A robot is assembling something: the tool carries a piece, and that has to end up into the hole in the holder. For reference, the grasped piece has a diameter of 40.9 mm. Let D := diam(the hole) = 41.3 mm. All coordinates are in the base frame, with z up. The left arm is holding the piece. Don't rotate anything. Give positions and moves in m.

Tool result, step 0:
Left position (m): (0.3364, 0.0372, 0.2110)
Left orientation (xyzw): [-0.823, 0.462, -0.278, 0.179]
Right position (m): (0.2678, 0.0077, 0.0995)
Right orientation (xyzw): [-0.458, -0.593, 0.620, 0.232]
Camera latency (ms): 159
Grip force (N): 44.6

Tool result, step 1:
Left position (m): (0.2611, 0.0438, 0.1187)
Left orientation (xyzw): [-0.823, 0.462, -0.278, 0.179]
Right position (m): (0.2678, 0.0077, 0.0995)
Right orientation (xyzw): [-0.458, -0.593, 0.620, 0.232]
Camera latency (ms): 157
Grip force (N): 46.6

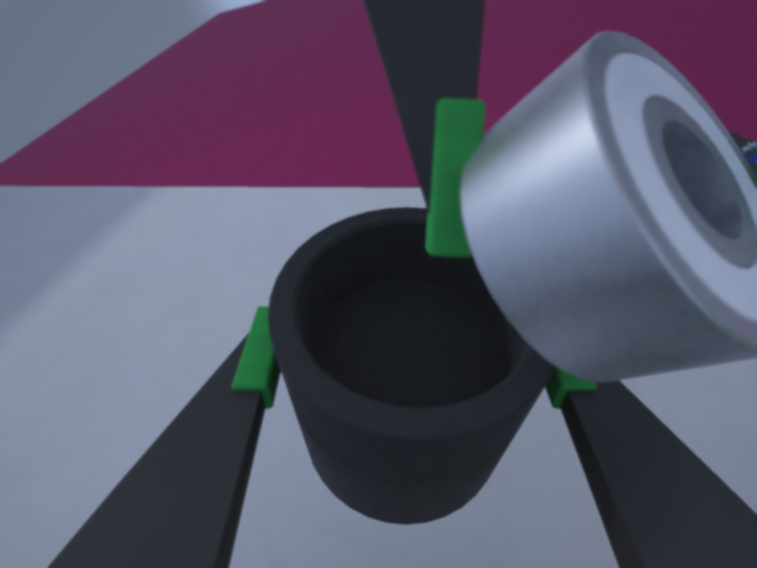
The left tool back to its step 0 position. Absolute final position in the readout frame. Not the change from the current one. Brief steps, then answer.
Now at (0.2611, 0.0438, 0.1187)
Move by (0.0753, -0.0066, 0.0923)
x: 0.2611 + 0.0753 = 0.3364
y: 0.0438 - 0.0066 = 0.0372
z: 0.1187 + 0.0923 = 0.2110
=> (0.3364, 0.0372, 0.2110)
